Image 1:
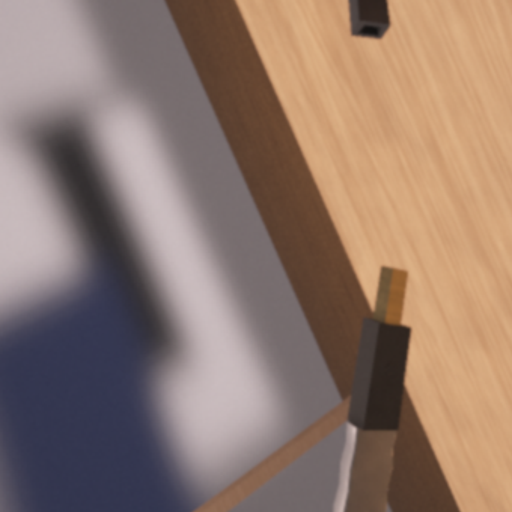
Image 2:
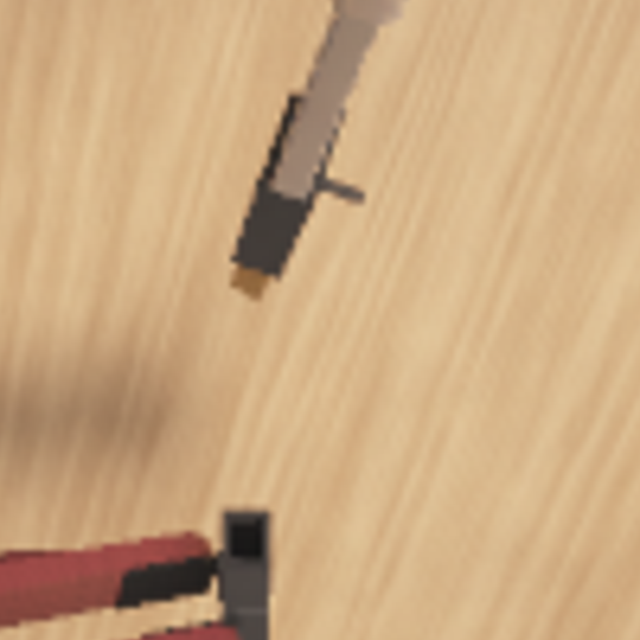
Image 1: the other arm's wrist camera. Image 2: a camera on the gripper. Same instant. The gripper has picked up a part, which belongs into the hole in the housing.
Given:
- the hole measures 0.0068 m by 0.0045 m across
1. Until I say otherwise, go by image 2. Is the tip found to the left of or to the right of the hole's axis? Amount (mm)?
0.1 mm left
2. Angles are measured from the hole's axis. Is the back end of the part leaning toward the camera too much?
Yes
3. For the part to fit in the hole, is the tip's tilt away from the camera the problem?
Yes
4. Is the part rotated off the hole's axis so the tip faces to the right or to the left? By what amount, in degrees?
8° left
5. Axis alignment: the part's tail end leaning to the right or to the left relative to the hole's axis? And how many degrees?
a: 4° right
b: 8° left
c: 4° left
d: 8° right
d
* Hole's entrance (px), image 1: [370, 30]
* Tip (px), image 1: [395, 268]
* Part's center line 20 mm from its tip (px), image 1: [382, 361]
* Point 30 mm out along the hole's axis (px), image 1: [380, 126]
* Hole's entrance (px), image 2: [245, 540]
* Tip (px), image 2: [251, 274]
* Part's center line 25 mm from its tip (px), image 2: [290, 177]
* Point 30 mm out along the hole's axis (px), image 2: [248, 436]
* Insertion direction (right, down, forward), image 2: [0.02, 0.46, 0.89]
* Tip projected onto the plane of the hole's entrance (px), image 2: [245, 538]
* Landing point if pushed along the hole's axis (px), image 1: [371, 30]
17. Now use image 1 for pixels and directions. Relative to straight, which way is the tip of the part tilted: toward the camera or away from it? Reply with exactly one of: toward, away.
toward
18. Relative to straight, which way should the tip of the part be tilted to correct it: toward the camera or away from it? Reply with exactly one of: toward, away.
away
